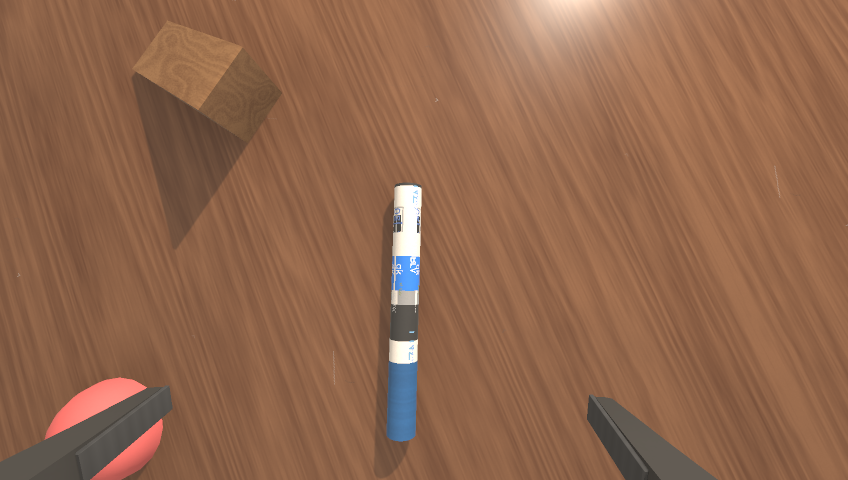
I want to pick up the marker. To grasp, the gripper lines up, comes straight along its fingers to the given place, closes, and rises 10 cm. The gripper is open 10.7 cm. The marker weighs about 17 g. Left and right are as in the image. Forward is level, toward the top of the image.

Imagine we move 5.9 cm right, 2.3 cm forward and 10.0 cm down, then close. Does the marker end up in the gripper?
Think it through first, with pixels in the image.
Open fingertips: (417, 288) and (611, 290)
Their height above the table: 1.2 cm
Way in: a finger hits the marker at (411, 294).
Answer: No.

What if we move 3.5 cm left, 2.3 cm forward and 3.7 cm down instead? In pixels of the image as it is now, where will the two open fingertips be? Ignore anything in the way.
(161, 297) and (442, 300)
